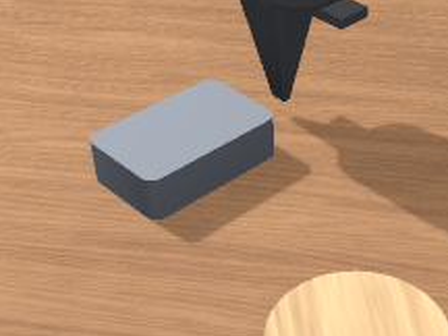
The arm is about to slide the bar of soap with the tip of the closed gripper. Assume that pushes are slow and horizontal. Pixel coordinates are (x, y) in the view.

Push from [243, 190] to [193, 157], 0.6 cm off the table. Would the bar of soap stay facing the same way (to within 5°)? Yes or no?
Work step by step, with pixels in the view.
In the view, it goes mostly left.
The center of mass is at [185, 145]. Projected to the push's height, it's at [186, 154].
The push's line passes through the center of mass.
Pushing left, through the center of mass, slides it with almost no turn.
Answer: Yes
